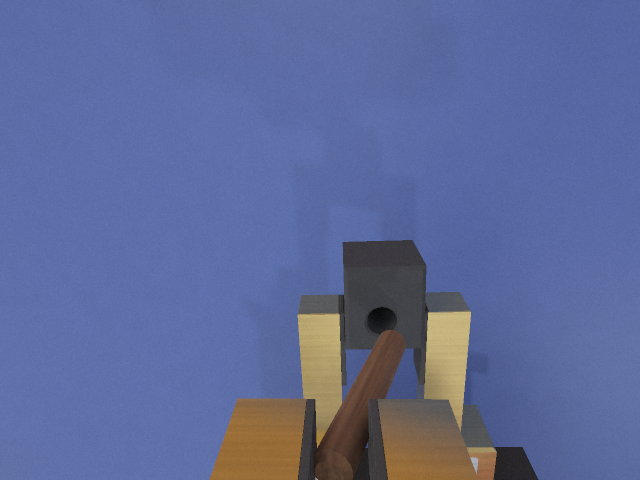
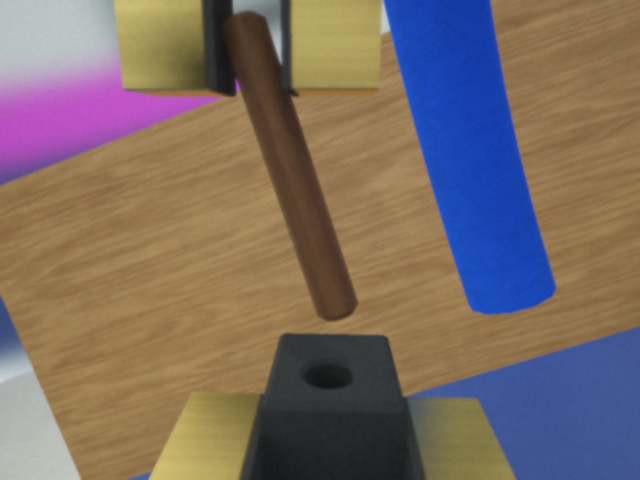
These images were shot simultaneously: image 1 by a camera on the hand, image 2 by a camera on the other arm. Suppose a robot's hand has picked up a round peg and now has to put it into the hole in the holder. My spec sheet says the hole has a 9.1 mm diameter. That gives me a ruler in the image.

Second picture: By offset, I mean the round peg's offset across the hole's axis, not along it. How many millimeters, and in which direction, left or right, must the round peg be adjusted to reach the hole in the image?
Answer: 1.9 mm, left
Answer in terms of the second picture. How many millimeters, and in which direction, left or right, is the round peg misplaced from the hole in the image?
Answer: 1.9 mm, right
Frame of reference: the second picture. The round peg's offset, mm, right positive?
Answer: 1.9 mm
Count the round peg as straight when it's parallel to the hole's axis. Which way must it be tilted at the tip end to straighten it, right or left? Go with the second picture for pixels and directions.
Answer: left
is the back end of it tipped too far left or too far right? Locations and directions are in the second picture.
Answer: left
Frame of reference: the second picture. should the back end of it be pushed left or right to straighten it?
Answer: right
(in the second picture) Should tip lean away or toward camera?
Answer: away
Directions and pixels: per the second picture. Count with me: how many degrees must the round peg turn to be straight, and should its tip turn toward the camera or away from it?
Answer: 4 degrees, away from the camera.
